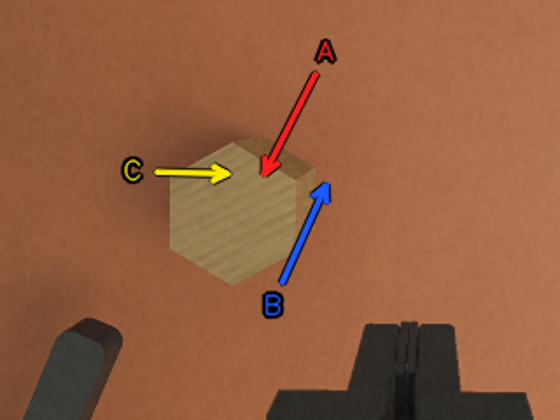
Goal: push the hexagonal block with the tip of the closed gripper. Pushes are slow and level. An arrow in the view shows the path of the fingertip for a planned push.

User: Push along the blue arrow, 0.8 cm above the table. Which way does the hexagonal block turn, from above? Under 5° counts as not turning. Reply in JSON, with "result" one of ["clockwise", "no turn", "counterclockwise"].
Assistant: {"result": "counterclockwise"}
